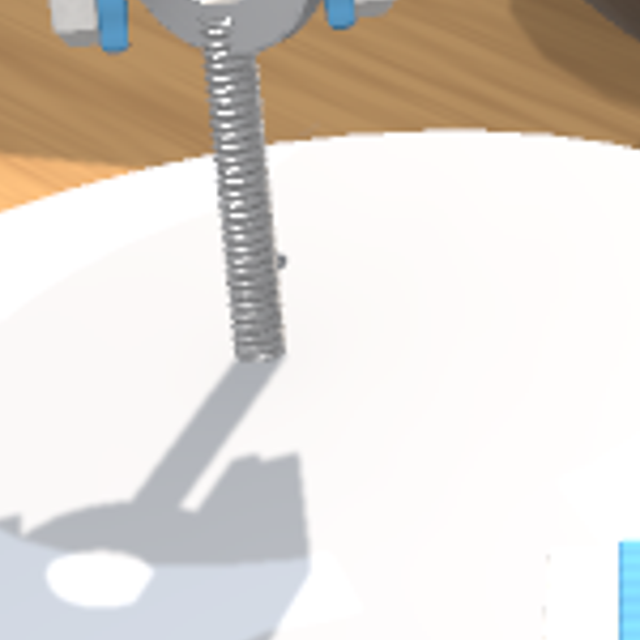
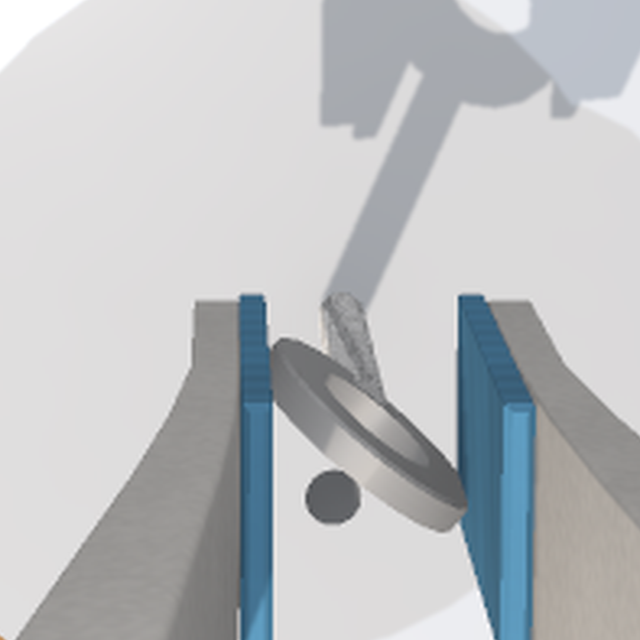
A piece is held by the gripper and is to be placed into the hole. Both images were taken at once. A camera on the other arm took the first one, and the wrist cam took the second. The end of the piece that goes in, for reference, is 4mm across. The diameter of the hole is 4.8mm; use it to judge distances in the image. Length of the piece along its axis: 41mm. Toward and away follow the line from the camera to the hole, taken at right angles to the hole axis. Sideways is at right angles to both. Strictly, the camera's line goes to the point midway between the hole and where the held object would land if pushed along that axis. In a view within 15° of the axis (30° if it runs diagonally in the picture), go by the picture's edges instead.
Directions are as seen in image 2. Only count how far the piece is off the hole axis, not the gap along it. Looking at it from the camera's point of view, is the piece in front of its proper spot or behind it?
front
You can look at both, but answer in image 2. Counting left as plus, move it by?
8.6 mm
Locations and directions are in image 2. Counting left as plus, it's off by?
-8.6 mm
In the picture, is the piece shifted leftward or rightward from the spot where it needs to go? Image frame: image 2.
It's shifted rightward.
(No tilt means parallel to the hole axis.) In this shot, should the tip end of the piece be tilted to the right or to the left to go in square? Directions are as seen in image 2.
It should be tilted to the left.
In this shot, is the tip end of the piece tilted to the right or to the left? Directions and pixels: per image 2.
It's tilted to the right.
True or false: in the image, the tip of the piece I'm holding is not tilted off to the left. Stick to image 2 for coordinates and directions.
True
